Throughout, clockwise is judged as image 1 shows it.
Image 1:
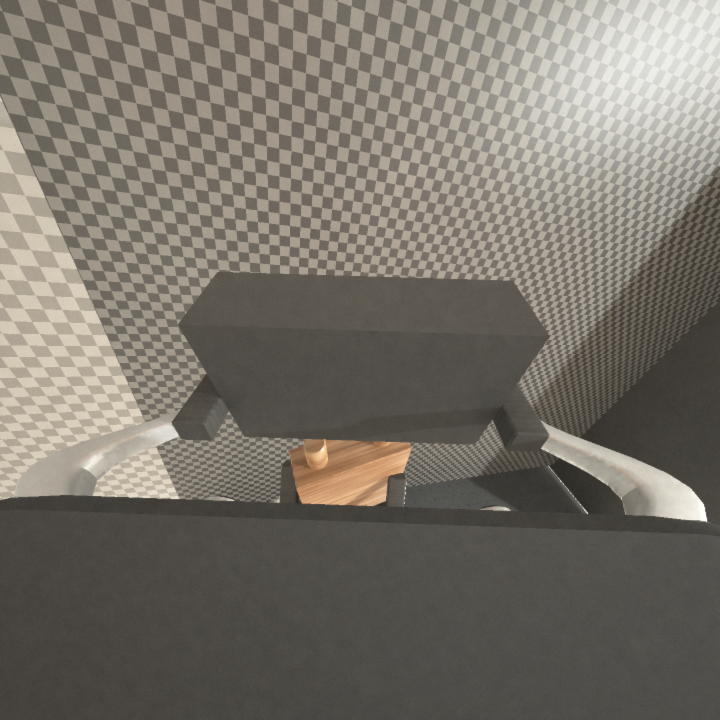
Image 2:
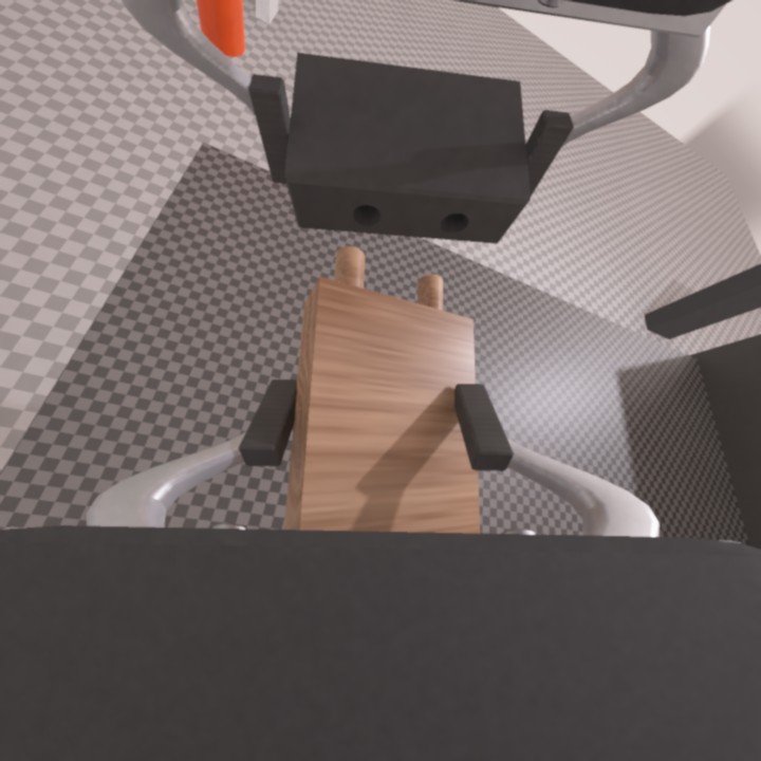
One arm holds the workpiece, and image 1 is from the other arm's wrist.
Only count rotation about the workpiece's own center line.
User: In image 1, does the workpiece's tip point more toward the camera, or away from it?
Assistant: toward

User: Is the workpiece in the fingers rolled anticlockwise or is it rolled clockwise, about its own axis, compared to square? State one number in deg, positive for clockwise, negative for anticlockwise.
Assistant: -26

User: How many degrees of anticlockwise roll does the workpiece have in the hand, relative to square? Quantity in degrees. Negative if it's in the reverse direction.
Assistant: 26
